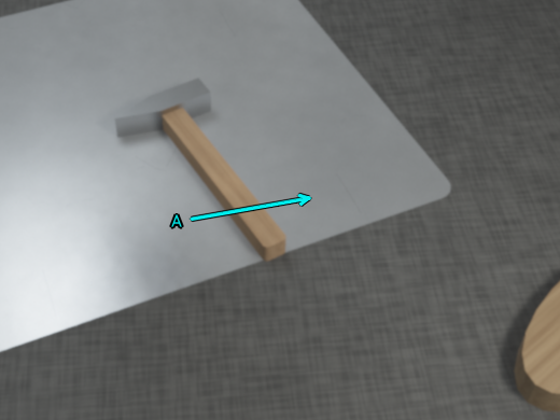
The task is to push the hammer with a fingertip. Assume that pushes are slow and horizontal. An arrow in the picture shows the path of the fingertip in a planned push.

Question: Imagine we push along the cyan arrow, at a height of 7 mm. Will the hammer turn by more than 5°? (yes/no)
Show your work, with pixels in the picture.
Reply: The push goes from (191, 218) to (308, 198).
In the picture, it goes mostly right.
The center of mass is at (175, 115).
The push's line passes below the center of mass.
Pushing right, below the center of mass, turns it counterclockwise.
Answer: yes
